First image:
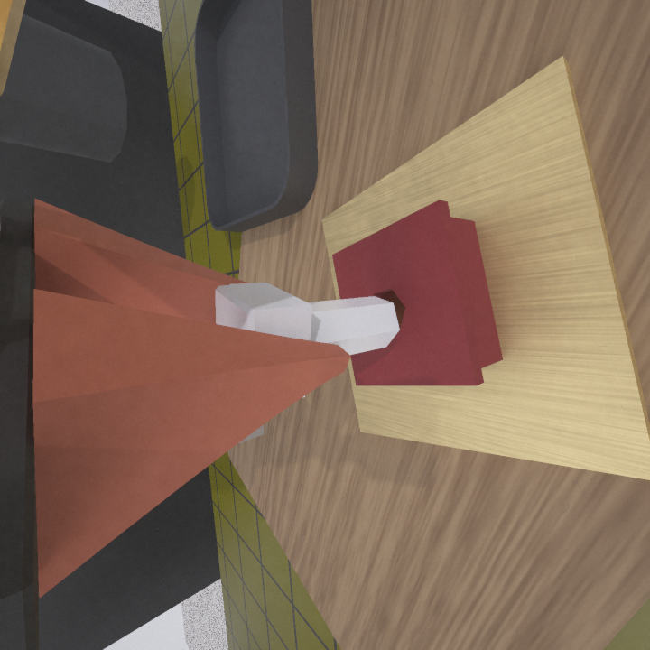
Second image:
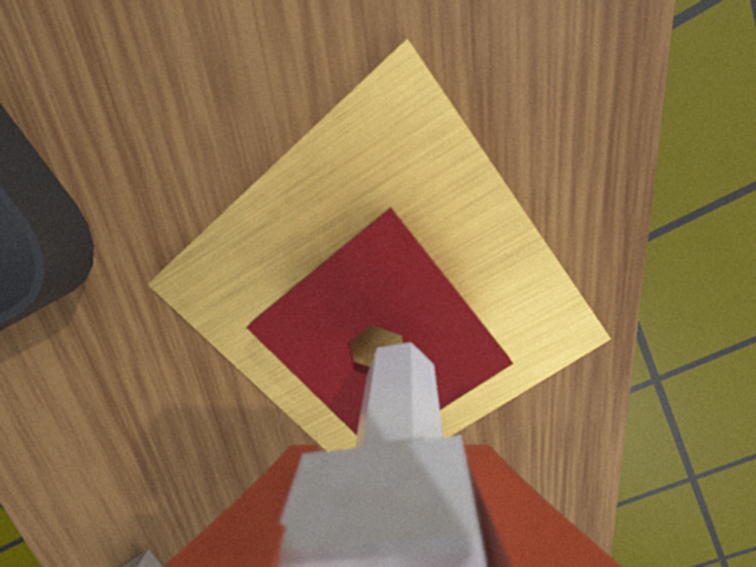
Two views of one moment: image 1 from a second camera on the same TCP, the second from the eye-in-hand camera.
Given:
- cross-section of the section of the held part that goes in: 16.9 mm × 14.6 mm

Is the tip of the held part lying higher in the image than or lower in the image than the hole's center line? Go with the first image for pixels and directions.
Lower
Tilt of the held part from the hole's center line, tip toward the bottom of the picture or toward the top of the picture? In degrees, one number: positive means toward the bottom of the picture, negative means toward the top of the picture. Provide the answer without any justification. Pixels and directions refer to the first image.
0
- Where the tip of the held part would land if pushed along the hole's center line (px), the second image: (398, 350)
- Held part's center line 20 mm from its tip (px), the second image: (398, 430)
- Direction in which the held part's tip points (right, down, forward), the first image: [0.82, -0.12, 0.56]
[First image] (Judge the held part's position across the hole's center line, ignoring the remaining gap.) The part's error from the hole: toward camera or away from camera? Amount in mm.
Toward camera, 5.4 mm.
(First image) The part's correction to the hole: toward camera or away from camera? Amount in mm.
Away from camera, 5.4 mm.
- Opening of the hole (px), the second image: (376, 353)
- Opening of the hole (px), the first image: (386, 312)
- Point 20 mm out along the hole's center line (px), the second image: (374, 399)
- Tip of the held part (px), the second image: (400, 370)
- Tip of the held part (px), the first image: (380, 321)
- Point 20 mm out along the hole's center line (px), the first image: (343, 317)
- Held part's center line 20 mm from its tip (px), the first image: (329, 329)
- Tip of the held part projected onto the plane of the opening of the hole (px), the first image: (399, 318)
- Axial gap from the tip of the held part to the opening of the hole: 9.5 mm
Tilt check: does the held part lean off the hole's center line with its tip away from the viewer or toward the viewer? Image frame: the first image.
Toward
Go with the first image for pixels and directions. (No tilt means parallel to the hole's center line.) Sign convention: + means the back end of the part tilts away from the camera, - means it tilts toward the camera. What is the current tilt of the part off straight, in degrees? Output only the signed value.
+4
